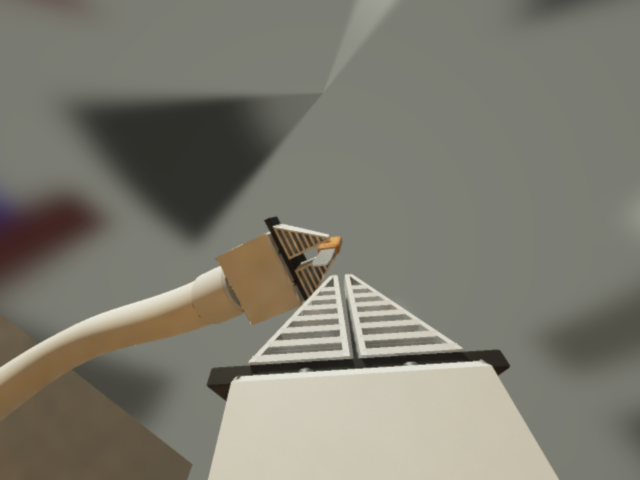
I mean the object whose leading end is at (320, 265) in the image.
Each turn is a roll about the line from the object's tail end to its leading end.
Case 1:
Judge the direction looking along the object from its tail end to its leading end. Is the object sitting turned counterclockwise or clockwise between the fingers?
Counterclockwise

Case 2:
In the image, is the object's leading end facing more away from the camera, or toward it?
Toward
